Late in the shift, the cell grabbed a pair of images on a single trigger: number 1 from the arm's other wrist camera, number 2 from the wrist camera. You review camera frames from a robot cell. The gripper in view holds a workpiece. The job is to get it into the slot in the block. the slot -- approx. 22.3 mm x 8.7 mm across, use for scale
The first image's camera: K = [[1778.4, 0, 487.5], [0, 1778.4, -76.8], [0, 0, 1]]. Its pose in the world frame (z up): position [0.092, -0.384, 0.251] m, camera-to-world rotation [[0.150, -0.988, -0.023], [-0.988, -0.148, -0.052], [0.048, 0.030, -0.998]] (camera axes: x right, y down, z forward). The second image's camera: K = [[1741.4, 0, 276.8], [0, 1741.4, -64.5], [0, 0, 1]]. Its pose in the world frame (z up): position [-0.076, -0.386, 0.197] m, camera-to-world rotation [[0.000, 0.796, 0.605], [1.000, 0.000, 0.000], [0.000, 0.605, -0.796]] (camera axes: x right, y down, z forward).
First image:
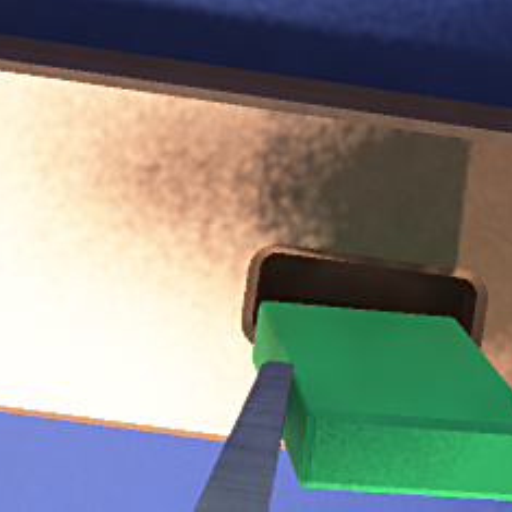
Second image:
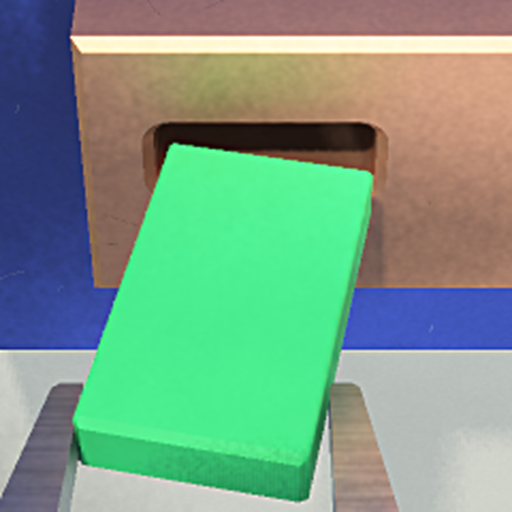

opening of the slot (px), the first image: (364, 309)
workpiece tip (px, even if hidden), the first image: (354, 339)
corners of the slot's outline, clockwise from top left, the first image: (261, 252), (479, 282), (467, 366), (248, 337)
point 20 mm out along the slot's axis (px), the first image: (360, 364)
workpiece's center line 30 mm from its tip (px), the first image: (415, 442)
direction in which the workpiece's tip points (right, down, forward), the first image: [-0.24, -0.06, 0.97]
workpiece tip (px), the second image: (271, 175)
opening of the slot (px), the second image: (265, 161)
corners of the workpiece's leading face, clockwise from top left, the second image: (178, 144), (366, 171), (364, 207), (180, 180)
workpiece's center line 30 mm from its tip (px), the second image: (200, 425)
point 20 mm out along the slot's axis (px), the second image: (264, 317)
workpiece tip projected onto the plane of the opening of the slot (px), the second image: (271, 147)
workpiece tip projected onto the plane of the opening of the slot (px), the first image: (355, 328)
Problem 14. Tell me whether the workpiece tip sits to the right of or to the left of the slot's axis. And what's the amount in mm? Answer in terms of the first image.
left, 0.9 mm
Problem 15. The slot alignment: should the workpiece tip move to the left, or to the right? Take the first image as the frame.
right
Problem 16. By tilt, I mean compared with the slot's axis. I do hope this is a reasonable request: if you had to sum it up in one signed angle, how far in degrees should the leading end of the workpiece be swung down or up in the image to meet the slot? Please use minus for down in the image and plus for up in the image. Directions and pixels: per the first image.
-2°
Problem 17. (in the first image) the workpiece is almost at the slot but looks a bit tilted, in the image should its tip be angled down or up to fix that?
its tip should be angled down.
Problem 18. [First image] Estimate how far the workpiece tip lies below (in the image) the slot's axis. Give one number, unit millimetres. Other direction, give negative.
1.9
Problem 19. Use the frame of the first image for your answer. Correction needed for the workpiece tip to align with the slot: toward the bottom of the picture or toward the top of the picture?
up
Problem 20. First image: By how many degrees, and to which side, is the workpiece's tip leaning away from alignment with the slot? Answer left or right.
11 degrees, left
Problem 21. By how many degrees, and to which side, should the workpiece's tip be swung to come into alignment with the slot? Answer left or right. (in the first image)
11 degrees, right
